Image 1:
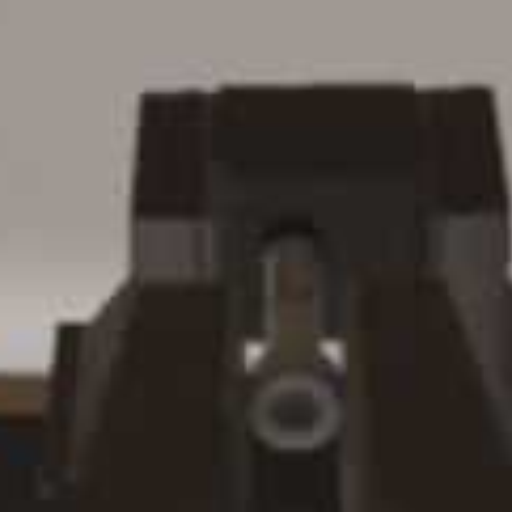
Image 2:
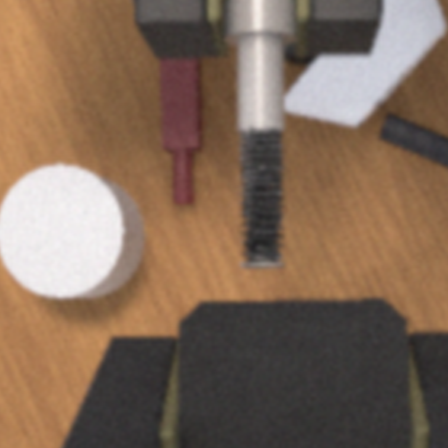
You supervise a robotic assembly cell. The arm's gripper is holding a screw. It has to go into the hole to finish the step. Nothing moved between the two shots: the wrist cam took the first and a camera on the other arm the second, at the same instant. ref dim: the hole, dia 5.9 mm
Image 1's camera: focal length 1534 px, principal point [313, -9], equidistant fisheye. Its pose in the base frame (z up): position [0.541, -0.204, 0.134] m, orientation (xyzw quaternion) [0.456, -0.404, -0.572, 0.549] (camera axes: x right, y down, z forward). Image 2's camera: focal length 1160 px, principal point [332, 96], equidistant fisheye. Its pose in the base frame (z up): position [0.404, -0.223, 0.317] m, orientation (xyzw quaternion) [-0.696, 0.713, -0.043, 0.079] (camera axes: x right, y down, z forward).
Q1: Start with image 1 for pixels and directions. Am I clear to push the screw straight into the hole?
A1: Yes. It's lined up and straight, so push it straight in.
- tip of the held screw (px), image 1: [292, 258]
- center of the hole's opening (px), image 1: [295, 242]
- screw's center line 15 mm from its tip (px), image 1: [293, 331]
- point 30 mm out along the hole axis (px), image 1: [298, 395]
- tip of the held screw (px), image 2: [263, 267]
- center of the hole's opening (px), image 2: [266, 300]
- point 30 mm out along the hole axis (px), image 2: [263, 17]
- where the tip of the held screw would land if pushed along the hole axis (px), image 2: [263, 300]
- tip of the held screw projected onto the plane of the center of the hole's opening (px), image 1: [292, 244]
